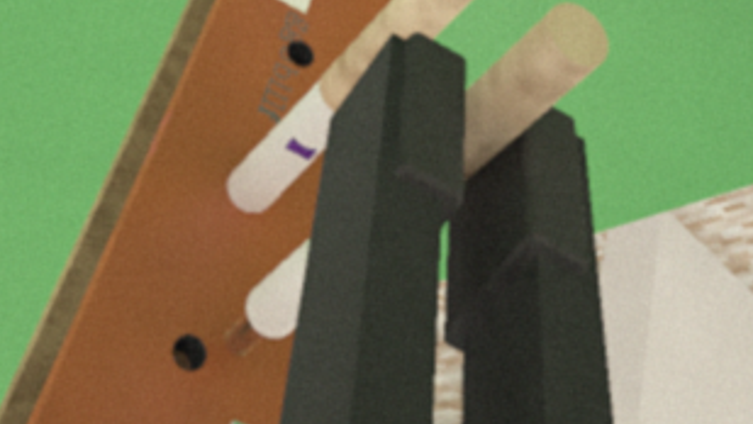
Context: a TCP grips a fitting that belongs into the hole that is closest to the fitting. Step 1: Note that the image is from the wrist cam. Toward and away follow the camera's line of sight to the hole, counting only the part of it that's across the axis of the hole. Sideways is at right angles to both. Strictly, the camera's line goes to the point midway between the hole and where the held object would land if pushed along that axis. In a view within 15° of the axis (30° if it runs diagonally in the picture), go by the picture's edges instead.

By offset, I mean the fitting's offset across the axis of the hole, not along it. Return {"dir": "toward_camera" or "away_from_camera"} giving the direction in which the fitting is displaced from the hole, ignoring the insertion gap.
{"dir": "away_from_camera"}

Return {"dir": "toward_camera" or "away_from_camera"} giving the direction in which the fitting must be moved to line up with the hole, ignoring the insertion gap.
{"dir": "toward_camera"}
